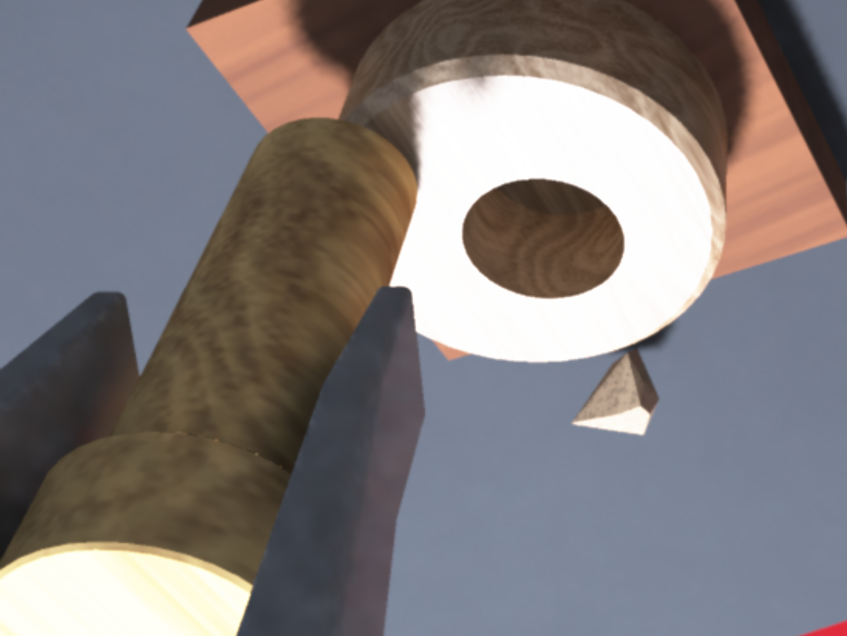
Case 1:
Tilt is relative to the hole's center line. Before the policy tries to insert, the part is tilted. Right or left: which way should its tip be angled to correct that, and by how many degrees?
Left, 2 degrees
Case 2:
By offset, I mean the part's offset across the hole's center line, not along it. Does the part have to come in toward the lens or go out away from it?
out
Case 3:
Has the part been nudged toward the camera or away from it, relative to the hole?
Toward it
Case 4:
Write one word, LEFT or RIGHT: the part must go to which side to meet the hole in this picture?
RIGHT
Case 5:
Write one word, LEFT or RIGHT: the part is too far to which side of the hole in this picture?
LEFT
